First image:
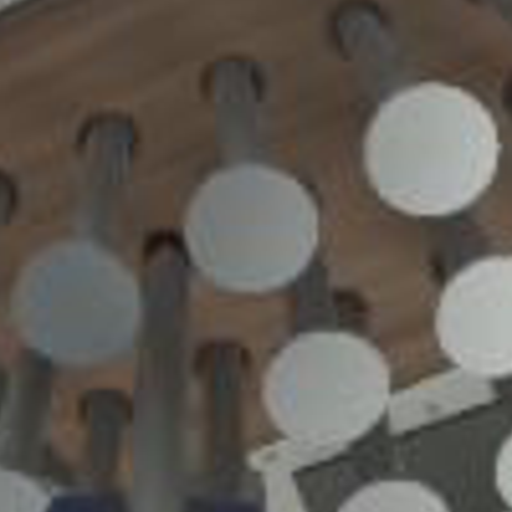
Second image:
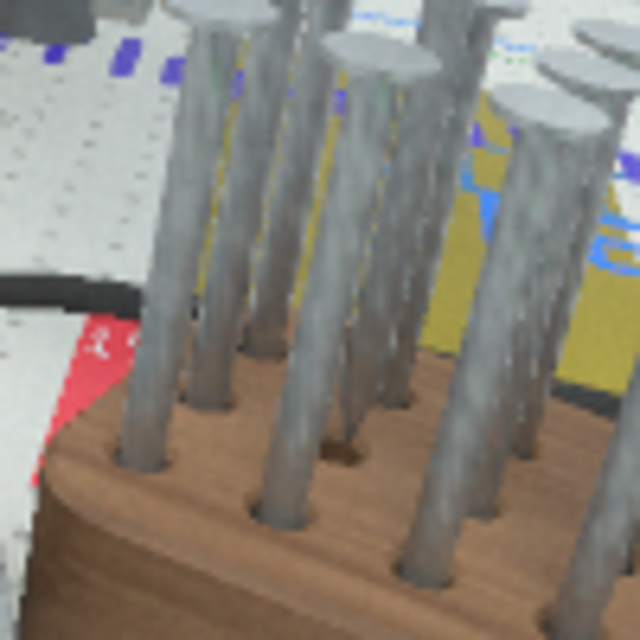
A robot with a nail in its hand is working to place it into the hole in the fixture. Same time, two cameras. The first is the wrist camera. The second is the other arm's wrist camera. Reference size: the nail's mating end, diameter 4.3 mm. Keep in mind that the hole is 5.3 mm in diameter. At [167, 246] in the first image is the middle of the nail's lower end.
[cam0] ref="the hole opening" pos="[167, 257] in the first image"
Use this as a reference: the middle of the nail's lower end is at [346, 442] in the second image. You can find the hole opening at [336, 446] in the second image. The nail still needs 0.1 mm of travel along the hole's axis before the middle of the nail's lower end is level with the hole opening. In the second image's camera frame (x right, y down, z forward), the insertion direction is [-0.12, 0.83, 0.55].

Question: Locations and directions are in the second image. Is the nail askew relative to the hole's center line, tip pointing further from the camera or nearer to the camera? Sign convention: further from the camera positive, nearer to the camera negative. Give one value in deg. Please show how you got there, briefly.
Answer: Tip at [346, 442]
30 mm back along its center line: [415, 150]
If it were straight, that would be at [415, 150]
The difference has a component of 0.0 px nearer to the camera
At about 3.74 px/mm, that's 0.0 / 3.74 = 0.0 mm
Its rear end leans asin(0.0 / 30) = 0° that way
Final answer: 0
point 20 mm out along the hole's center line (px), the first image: [164, 336]
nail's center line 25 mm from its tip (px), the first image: [163, 347]
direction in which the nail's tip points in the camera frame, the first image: [0.09, -0.39, 0.91]
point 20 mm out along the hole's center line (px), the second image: [382, 256]
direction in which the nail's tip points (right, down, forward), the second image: [-0.12, 0.83, 0.55]
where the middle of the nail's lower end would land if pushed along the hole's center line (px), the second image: [345, 443]
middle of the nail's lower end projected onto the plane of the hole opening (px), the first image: [167, 246]
